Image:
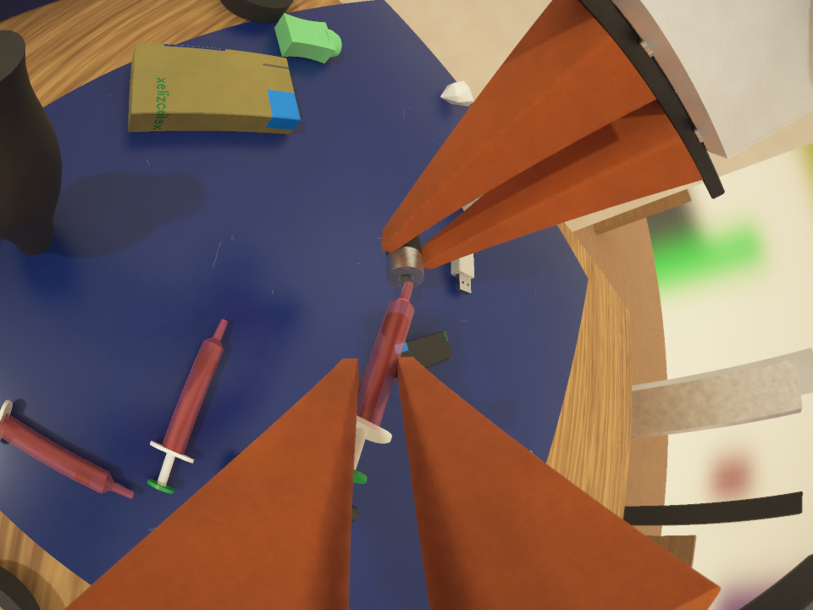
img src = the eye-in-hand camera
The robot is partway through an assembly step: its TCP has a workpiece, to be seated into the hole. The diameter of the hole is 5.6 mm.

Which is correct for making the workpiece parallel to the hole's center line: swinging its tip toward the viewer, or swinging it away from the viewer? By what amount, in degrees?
toward, 8°
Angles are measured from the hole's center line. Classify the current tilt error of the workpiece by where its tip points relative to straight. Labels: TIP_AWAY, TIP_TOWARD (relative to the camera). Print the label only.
TIP_AWAY
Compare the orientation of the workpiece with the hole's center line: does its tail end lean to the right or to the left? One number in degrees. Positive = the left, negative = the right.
17
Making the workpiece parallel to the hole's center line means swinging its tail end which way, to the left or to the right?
right
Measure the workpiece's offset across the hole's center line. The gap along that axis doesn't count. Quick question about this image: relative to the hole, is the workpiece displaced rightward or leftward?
It's displaced rightward.
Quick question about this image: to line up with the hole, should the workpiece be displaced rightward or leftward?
It should be displaced leftward.
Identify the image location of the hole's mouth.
(405, 278)
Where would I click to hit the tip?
(409, 284)
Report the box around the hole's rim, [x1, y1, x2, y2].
[398, 273, 412, 282]
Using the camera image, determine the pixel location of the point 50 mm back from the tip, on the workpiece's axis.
(371, 399)
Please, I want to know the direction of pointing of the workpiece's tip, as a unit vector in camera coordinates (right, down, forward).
[0.24, -0.75, 0.62]
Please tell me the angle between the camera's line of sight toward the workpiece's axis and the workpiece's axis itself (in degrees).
48°
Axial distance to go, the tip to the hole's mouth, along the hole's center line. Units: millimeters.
4 mm
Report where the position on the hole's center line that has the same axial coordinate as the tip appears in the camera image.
(406, 286)
